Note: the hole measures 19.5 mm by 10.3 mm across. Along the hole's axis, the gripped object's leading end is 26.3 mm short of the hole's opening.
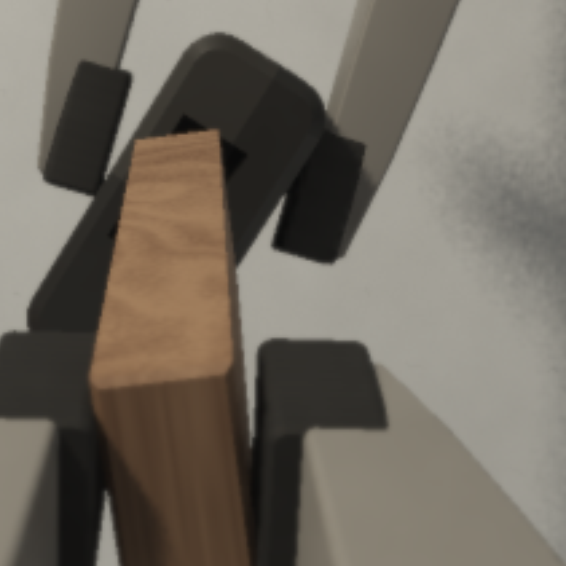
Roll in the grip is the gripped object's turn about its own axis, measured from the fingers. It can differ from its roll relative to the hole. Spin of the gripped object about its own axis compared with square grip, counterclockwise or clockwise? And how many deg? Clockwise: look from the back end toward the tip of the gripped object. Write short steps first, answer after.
Across its tip, its midline runs from (152, 216) to (223, 207)
Square in the fingers, that would run from (151, 211) to (223, 213)
So it's rolled about 9° counterclockwise
So: Counterclockwise, 9 degrees

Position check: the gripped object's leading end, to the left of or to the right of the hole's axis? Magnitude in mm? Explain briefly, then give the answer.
Tip at (187, 212), hole at (177, 195)
Gap along the axis ≈ 26.3 mm
Pushed straight in, it lands at (192, 189)
Its miss has a component of 15.2 px right
Scale that way ≈ 7.44 px/mm
Offset = 15.2 / 7.44 = 2.0 mm
So: Right, 2.0 mm

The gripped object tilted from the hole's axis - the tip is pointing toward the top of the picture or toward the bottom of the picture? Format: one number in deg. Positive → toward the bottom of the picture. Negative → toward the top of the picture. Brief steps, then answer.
Tip at (187, 212)
50 mm back along its center line: (183, 352)
If it were straight, that would be at (172, 280)
The difference has a component of 72.9 px toward the bottom of the picture
At about 11.4 px/mm, that's 72.9 / 11.4 = 6.4 mm
Its back end leans asin(6.4 / 50) = 7° that way, so its tip points toward the top of the picture
So: -7

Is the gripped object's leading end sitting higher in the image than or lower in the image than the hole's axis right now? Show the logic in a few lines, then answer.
Tip at (187, 212), hole at (177, 195)
Gap along the axis ≈ 26.3 mm
Pushed straight in, it lands at (192, 189)
Its miss has a component of 6.6 px toward the top of the picture
Scale that way ≈ 7.42 px/mm
Offset = 6.6 / 7.42 = 0.9 mm
So: Higher

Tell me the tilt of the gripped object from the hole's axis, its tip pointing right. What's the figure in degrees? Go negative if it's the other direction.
-1

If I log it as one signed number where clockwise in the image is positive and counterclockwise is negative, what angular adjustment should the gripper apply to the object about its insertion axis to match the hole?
39°

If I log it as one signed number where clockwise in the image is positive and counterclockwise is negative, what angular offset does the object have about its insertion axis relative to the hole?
-39°
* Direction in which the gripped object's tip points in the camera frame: [0.02, -0.30, 0.95]
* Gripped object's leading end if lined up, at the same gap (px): (170, 219)
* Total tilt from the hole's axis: 7 degrees
